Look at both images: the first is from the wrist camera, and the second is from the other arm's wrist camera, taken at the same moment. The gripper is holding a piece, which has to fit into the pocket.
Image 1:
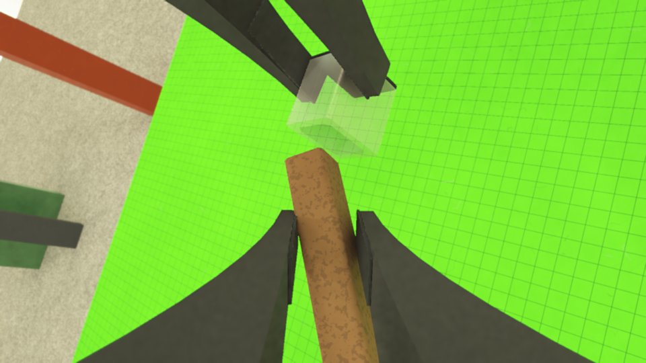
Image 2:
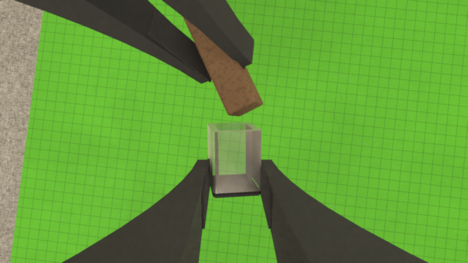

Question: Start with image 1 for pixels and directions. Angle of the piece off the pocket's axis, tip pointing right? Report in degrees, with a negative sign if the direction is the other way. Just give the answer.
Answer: -28
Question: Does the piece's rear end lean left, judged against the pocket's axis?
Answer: No
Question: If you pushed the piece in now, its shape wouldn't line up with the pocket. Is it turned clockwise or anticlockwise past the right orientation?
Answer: It's turned clockwise past it.
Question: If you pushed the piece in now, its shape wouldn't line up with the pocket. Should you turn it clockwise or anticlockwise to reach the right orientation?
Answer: Turn it anticlockwise.
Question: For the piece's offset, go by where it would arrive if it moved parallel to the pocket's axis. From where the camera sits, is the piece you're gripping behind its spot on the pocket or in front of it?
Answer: Behind
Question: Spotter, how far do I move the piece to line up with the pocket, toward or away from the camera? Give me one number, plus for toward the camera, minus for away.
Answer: +5 mm
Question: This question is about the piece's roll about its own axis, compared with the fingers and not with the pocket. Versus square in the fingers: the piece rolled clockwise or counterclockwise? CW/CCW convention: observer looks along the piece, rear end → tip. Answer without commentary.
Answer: Counterclockwise
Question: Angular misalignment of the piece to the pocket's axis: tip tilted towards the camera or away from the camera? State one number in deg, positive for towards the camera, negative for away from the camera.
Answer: -6
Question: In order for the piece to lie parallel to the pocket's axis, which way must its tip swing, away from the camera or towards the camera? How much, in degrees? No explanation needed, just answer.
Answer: 6 degrees towards
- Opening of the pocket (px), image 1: [331, 140]
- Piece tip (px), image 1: [312, 161]
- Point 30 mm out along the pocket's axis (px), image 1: [302, 230]
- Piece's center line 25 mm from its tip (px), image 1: [328, 236]
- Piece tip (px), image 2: [246, 109]
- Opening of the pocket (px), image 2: [232, 126]
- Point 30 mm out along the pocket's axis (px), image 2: [232, 53]
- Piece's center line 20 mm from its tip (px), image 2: [227, 67]
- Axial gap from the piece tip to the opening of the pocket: 7 mm
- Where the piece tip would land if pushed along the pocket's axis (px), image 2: [246, 126]
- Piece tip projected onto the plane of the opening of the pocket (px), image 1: [318, 141]
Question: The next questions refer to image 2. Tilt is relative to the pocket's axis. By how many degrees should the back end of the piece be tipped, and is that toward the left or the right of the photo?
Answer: 24°, toward the right.
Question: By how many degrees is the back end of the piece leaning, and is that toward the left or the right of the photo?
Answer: 24°, toward the left.
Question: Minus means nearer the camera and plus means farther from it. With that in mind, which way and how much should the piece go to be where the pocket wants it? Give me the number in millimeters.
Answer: -1 mm
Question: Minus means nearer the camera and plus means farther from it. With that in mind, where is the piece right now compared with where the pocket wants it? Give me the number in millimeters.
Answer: +1 mm
